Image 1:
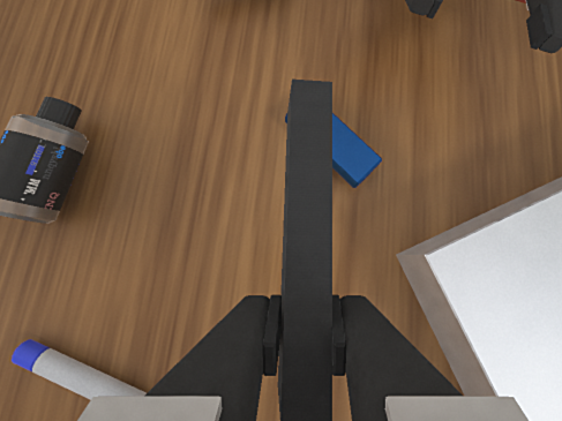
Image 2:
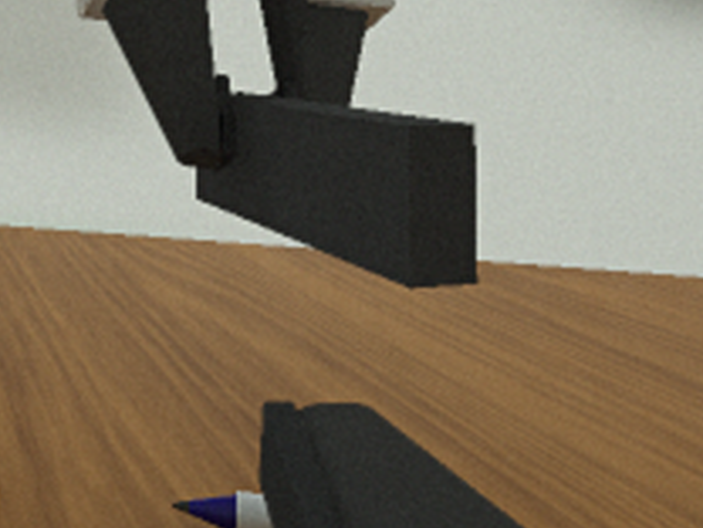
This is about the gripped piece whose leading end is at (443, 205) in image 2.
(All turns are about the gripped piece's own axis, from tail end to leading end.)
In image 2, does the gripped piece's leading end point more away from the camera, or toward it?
toward

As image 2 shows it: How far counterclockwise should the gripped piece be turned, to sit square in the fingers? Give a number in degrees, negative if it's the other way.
-6
